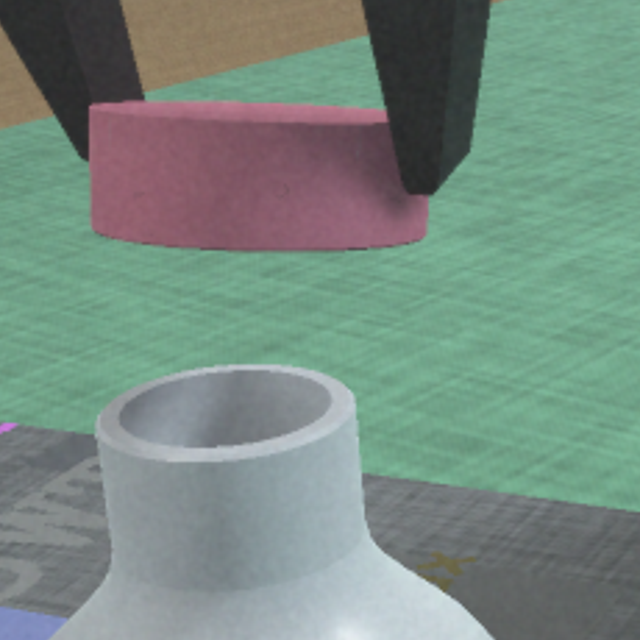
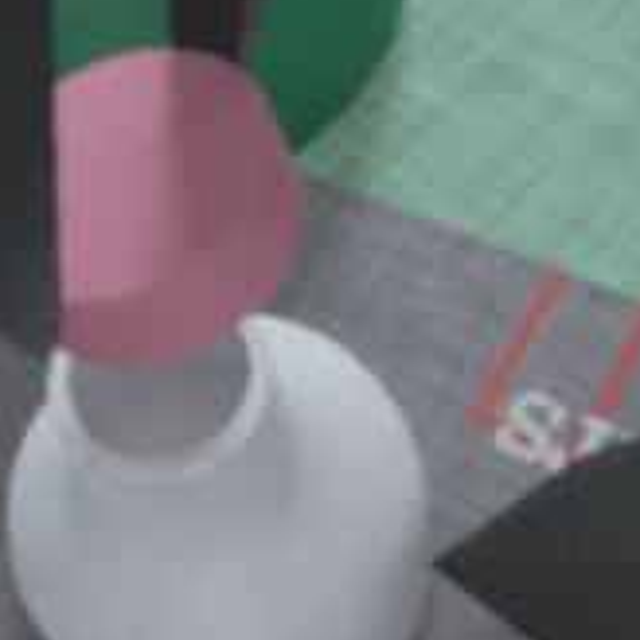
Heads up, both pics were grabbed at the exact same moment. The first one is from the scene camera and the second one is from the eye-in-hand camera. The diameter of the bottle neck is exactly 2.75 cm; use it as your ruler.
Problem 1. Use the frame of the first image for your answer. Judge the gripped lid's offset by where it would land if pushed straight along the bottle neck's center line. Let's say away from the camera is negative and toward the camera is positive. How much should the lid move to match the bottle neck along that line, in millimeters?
-4.1 mm
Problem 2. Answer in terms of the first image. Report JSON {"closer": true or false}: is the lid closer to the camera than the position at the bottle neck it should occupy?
{"closer": true}
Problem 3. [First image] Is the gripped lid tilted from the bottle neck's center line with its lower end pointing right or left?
Left
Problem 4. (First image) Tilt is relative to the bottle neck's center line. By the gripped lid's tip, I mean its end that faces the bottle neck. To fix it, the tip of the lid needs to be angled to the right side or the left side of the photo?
It needs to be angled to the right side.
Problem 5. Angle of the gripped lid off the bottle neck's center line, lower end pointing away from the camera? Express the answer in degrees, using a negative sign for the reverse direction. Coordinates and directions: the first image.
-9
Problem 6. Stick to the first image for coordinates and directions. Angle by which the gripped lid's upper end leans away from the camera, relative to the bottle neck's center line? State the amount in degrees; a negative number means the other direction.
+9
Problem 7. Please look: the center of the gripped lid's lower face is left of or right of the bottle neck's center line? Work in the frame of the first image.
Right
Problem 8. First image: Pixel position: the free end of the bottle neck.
[226, 407]
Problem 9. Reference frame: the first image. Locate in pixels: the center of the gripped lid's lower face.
[262, 231]
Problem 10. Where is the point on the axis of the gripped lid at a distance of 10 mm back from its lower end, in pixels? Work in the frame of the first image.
[262, 133]
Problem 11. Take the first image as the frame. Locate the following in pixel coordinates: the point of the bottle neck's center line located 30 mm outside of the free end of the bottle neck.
[196, 133]
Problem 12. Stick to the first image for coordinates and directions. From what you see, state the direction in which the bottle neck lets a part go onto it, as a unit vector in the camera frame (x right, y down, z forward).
[0.01, 0.92, 0.39]
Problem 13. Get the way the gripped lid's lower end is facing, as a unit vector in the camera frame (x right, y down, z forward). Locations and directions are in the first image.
[-0.04, 0.98, 0.21]
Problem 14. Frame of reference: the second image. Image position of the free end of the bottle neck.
[157, 372]
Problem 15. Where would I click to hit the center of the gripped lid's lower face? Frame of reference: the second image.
[158, 238]
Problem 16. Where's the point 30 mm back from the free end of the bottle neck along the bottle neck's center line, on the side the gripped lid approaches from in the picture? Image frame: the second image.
[101, 236]
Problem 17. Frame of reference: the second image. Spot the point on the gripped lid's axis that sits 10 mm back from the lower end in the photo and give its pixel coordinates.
[125, 181]
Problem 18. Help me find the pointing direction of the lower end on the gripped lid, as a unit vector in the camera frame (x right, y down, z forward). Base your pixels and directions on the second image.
[0.38, 0.60, 0.70]
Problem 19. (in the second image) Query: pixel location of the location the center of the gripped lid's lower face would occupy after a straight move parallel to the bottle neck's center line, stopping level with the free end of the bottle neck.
[190, 329]
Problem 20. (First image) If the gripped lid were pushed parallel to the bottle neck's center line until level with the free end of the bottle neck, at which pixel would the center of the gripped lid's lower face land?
[280, 415]
